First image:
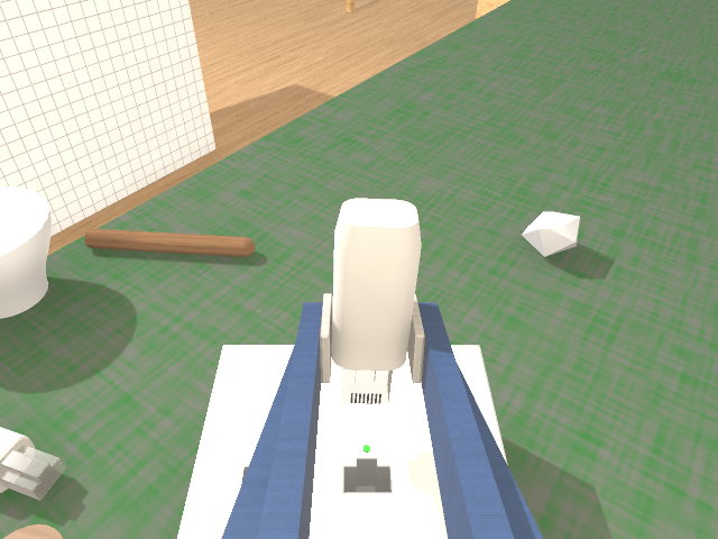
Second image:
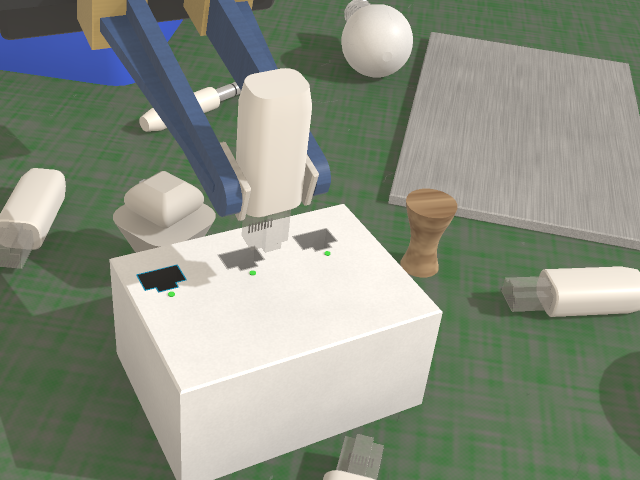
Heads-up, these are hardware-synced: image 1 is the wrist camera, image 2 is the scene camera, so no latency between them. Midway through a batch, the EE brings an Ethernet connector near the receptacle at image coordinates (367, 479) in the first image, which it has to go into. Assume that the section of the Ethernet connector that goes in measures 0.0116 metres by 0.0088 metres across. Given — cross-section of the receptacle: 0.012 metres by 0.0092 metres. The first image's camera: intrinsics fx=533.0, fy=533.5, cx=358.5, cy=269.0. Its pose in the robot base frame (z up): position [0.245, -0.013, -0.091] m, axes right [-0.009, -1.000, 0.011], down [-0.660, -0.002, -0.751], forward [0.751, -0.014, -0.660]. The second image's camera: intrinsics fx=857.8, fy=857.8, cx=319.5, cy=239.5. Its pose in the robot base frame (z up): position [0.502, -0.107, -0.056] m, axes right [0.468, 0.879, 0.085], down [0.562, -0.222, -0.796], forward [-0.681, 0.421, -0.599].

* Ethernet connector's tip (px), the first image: [365, 394]
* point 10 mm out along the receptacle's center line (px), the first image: [368, 459]
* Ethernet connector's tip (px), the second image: [264, 238]
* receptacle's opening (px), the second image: [241, 257]
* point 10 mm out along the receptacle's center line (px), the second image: [242, 231]
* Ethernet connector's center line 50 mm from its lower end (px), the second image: [276, 92]
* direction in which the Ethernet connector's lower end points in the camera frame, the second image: [-0.10, 0.72, 0.68]
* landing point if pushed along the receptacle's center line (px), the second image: [262, 283]
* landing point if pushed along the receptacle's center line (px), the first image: [364, 431]
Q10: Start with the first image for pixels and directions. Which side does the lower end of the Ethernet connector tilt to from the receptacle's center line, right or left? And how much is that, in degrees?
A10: left, 2°
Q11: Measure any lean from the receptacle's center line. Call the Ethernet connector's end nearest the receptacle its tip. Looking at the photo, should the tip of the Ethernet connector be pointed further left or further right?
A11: It should be pointed further right.
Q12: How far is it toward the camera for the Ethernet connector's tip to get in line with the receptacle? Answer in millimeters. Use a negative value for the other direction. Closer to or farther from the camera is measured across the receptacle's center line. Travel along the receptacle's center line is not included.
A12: 13.9
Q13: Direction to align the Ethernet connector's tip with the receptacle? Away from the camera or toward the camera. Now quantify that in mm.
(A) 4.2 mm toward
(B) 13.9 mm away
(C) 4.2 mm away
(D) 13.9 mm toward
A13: D
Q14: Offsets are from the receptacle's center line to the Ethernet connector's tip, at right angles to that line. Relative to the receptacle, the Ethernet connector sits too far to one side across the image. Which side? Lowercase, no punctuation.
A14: left
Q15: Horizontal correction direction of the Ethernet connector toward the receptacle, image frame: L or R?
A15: R
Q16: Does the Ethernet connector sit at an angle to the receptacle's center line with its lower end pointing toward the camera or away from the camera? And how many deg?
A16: toward, 6°
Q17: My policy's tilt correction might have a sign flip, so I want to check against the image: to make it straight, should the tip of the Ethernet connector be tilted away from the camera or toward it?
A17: The tip should be tilted away from the camera.
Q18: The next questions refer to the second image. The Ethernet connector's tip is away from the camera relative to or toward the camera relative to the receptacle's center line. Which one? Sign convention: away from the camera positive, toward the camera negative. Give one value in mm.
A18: -12.2
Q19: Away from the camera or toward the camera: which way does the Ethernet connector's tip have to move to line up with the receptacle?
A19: away
